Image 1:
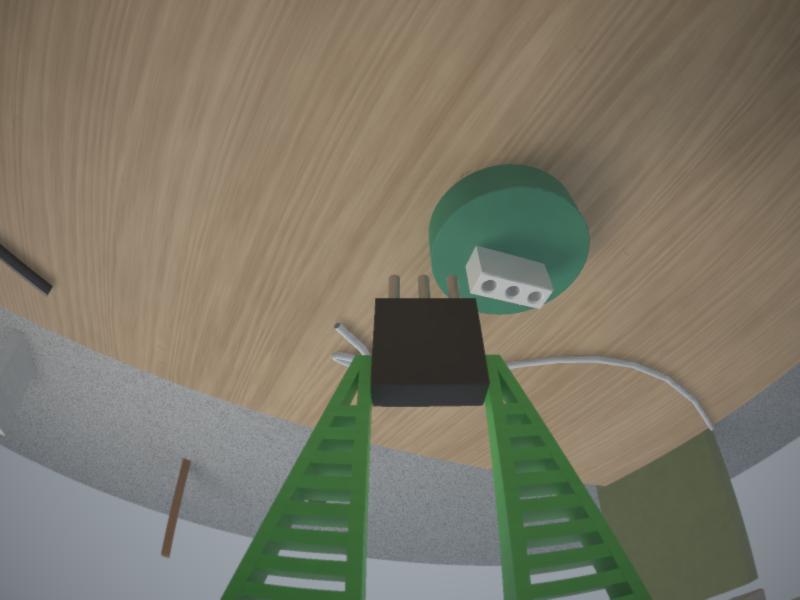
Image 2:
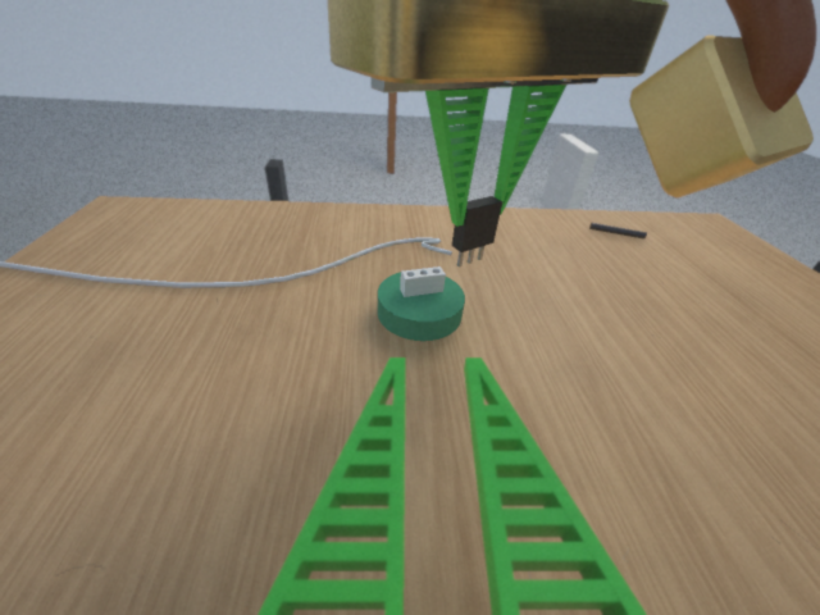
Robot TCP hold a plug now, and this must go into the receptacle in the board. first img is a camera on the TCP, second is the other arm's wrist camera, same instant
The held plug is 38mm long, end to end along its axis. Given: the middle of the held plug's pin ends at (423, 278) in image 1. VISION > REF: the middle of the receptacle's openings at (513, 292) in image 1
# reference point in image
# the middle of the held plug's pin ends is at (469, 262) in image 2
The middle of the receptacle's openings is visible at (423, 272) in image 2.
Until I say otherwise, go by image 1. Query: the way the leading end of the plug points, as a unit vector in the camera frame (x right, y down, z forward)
[0.00, -0.70, 0.71]

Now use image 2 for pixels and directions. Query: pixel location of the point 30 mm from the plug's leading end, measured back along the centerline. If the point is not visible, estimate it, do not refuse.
(478, 215)

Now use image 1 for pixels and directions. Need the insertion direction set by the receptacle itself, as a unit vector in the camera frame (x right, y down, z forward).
[0.00, -0.70, 0.71]

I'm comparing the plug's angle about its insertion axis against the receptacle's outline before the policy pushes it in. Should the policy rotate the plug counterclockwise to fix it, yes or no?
No.

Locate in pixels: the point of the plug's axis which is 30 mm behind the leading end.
(428, 367)

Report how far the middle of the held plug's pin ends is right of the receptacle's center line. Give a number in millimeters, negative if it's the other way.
-24.8

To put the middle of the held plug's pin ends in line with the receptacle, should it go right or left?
Right

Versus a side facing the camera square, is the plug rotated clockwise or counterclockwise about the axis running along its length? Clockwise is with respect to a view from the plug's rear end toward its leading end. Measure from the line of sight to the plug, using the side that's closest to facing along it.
Clockwise

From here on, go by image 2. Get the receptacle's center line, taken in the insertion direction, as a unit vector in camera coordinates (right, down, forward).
[-0.06, 0.79, 0.61]

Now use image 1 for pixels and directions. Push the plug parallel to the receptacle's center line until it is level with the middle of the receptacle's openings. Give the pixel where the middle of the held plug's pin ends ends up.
(422, 270)

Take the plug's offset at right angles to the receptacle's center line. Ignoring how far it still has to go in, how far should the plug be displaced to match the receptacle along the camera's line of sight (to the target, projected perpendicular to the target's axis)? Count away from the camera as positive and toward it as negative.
+15.0 mm

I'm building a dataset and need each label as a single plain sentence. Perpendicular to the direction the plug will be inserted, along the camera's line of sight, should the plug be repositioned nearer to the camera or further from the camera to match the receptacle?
It should be repositioned further from the camera.

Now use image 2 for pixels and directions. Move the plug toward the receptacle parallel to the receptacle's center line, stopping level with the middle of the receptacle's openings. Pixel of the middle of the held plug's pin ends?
(468, 267)

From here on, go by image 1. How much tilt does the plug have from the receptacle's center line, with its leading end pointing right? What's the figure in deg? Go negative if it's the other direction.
+0.1

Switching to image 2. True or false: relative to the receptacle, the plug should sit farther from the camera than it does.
False
